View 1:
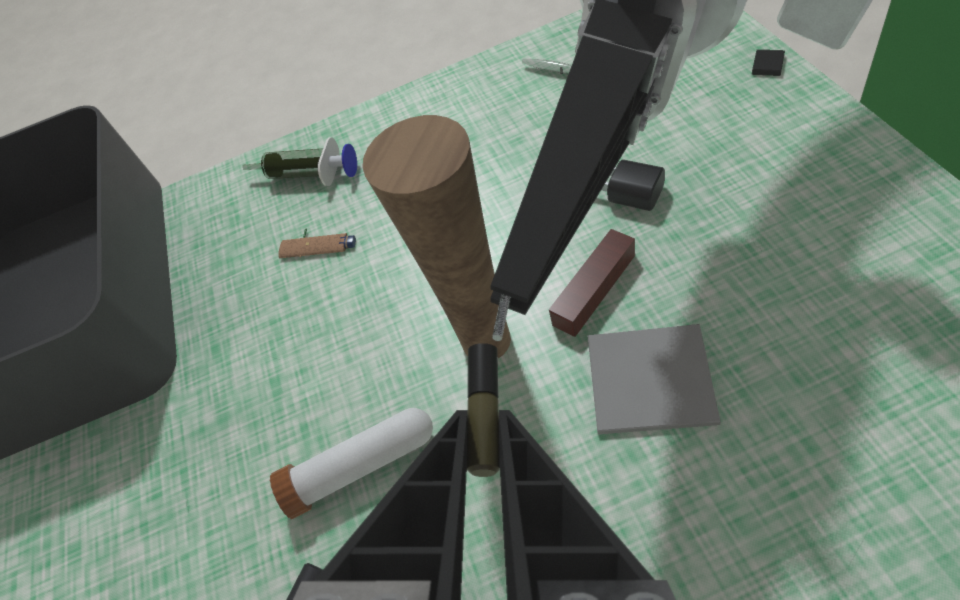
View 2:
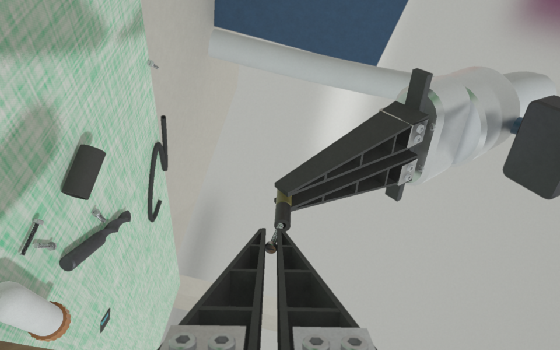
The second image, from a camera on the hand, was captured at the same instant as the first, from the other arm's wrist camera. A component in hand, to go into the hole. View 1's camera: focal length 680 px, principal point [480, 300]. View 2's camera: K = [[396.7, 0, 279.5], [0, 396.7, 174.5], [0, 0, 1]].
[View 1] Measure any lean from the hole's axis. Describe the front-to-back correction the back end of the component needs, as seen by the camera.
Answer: Leaning toward the camera
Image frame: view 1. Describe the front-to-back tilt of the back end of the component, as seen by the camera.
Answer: Leaning away from the camera
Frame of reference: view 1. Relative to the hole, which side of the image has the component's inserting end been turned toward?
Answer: Left
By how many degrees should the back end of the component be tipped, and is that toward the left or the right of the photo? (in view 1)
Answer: 10°, toward the left.
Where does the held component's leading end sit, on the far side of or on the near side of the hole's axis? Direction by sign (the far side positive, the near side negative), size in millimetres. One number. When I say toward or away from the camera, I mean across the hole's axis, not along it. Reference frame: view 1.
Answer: 1
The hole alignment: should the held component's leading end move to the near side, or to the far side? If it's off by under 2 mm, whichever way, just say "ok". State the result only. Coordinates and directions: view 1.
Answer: ok
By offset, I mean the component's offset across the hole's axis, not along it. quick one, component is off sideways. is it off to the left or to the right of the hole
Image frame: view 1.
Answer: to the right
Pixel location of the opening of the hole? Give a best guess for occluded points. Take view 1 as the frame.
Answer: [482, 350]
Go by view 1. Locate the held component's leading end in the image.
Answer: [497, 338]
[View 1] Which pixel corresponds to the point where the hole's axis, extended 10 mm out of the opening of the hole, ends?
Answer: [482, 320]
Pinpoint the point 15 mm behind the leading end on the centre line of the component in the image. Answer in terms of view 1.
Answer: [504, 300]
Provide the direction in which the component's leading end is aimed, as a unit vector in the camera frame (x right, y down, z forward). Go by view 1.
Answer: [-0.17, 0.73, -0.66]
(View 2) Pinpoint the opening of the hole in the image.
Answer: [282, 225]
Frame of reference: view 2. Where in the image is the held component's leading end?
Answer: [280, 225]
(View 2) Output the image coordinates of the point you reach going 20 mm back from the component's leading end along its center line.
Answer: [271, 247]
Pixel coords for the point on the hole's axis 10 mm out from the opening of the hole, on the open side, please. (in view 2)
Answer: [281, 239]
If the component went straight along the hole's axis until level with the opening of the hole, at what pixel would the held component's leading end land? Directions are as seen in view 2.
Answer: [280, 219]
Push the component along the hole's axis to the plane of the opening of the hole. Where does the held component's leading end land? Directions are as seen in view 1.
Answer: [497, 351]
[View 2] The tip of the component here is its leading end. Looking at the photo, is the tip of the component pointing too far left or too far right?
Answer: It's pointing too far right.
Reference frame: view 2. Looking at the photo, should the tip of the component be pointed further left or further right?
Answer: It should be pointed further left.
